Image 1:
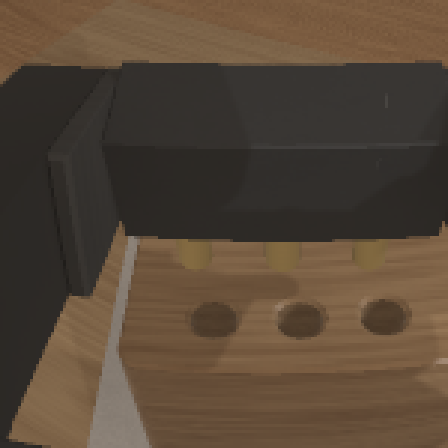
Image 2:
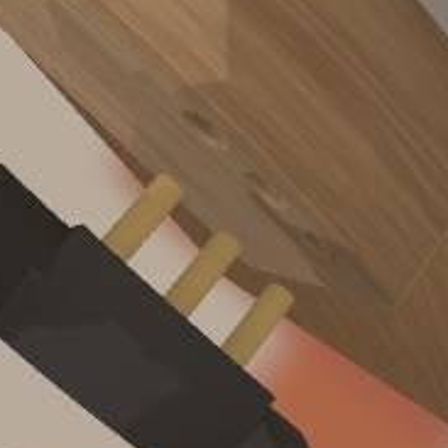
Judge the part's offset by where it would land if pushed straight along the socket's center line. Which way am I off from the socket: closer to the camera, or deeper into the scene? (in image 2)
Deeper into the scene.

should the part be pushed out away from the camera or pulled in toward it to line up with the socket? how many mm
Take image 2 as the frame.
pulled in toward the camera, 5.6 mm

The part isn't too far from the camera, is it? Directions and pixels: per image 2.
Yes, it is.

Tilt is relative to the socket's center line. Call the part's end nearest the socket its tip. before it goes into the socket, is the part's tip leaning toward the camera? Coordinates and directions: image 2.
no

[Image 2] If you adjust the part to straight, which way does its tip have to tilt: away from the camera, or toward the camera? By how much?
Toward the camera, 8 degrees

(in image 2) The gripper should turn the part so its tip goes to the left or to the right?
So the tip goes to the right.
